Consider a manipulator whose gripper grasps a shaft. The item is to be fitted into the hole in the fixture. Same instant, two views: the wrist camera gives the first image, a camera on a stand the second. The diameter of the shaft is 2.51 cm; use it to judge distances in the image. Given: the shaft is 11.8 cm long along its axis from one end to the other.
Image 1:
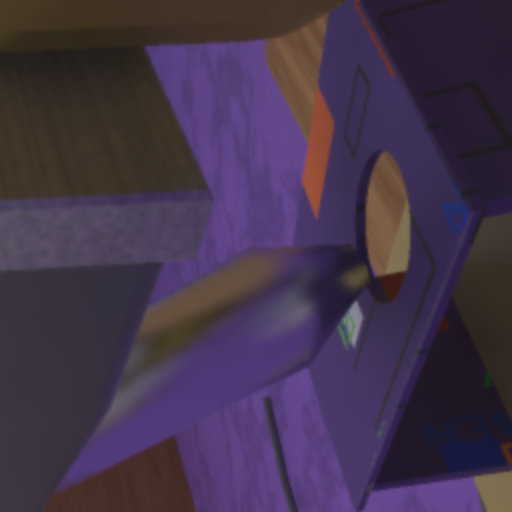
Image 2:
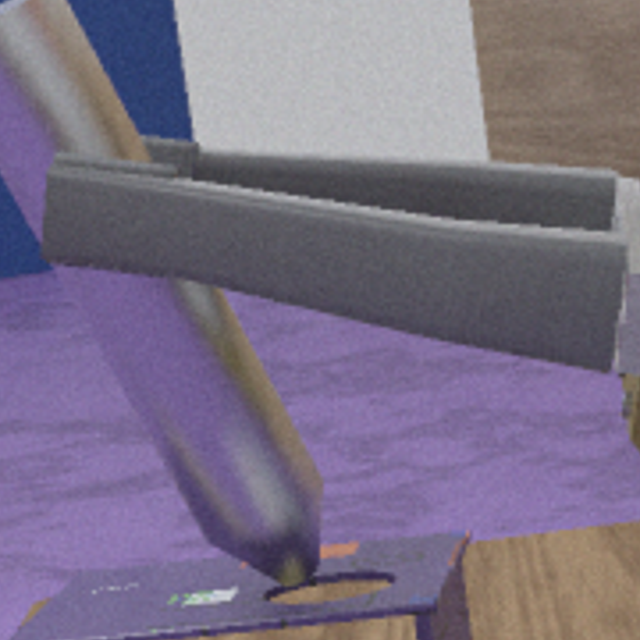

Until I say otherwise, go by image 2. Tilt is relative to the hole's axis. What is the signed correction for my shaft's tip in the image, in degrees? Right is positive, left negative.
-20°

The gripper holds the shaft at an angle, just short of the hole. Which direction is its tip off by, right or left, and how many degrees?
Right, 20 degrees

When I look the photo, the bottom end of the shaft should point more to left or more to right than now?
left

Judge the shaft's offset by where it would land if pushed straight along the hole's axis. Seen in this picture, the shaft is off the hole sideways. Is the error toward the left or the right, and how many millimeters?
Toward the left, 5 mm

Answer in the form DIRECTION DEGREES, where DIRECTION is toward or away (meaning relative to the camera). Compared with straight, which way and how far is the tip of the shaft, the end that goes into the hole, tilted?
away 6

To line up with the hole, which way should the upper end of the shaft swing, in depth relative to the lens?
Away from the lens

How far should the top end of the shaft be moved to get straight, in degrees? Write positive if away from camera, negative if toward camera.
+6°

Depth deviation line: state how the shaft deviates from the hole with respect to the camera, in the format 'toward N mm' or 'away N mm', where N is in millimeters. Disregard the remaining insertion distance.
toward 1 mm

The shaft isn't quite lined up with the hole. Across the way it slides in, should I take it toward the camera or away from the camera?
away

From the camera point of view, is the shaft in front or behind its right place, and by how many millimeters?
In front, 1 mm
